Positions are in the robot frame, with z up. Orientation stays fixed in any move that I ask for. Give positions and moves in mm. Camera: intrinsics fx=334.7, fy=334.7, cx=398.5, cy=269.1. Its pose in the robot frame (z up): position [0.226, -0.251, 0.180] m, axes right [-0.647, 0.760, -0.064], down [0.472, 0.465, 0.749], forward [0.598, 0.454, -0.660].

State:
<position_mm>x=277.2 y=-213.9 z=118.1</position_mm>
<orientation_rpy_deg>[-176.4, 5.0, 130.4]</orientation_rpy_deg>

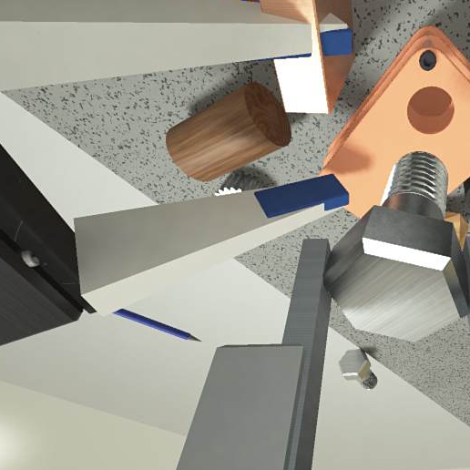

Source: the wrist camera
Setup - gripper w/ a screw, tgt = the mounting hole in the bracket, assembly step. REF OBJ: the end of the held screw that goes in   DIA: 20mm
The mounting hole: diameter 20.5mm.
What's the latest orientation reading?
[-176.4, 5.0, 130.4]

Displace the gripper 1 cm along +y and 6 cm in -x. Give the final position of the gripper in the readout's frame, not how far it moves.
x=217.2 y=-203.9 z=118.1
